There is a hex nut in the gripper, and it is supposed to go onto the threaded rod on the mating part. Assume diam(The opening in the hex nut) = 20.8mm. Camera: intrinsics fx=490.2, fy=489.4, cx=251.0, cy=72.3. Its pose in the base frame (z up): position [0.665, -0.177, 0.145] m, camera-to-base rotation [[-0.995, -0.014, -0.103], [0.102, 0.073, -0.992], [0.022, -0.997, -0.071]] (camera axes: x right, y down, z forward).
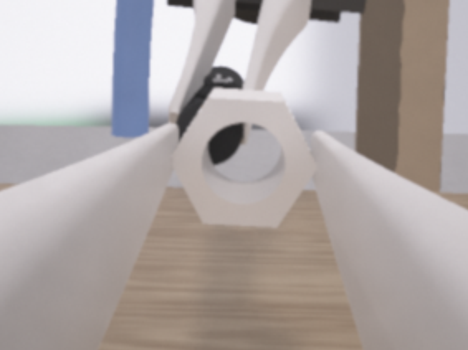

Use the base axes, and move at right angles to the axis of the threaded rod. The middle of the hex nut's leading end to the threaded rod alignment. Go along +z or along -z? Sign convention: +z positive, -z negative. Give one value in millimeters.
3.4
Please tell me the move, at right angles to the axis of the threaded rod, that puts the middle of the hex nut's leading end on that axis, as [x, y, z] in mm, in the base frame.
[10.1, -0.7, 3.4]
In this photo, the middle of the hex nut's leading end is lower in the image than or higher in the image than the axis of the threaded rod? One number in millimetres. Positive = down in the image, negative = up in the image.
3.6
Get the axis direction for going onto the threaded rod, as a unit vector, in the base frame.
[-0.07, -1.00, 0.02]
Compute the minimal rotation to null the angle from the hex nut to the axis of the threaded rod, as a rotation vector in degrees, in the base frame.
[1, 0, 2]
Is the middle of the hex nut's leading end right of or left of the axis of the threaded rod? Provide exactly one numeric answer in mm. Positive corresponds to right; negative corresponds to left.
10.1
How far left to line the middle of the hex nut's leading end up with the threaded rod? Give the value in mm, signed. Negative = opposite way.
10.1
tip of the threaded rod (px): [208, 133]
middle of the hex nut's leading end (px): [244, 146]
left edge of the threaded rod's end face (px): [176, 133]
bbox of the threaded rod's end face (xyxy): [176, 101, 240, 164]
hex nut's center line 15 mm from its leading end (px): [243, 161]
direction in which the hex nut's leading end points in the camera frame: [0.00, -0.11, 0.99]
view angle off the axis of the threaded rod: 12°
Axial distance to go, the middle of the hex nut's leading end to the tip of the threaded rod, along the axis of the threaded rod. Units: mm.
Hard to tell from nearly end-on: roughly 0 to 3 mm. A look from the side would help.
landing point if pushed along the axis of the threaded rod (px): [244, 145]
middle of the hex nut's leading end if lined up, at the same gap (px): [208, 133]
